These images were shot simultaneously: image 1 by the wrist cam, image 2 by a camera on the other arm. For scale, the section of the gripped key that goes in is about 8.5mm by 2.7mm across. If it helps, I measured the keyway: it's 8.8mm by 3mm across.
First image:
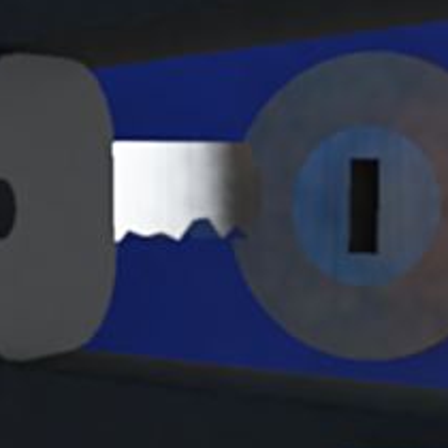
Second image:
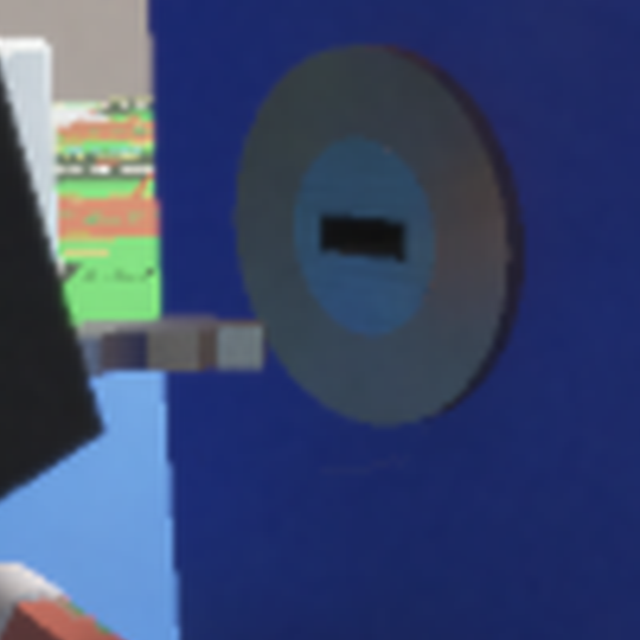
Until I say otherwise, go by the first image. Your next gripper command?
Tilt the gripped key's rear end 2.8° up in the image and 6.9° away from the camera, pivoting on its tip. Shift the gripped key 0.6 mm down in the image and 6.2 mm toward the camera. Then guide it straight in.
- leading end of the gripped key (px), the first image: (247, 192)
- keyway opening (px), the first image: (364, 205)
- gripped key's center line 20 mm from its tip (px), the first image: (147, 198)
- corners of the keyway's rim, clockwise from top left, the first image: (350, 157), (380, 157), (378, 254), (348, 253)
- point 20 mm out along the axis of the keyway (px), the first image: (256, 199)
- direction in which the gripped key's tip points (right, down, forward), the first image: [0.53, -0.05, 0.85]
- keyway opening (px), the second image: (362, 236)
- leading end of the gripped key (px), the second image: (251, 339)
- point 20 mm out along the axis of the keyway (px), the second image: (153, 272)
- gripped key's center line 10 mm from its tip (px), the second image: (148, 346)
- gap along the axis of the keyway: 10.5 mm
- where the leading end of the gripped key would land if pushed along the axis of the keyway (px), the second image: (356, 318)
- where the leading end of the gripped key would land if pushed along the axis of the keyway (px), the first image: (303, 195)
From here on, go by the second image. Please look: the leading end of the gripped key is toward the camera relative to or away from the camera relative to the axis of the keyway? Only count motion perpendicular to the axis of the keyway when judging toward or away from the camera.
away
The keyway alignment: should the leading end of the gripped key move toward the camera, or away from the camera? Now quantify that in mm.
2.2 mm toward
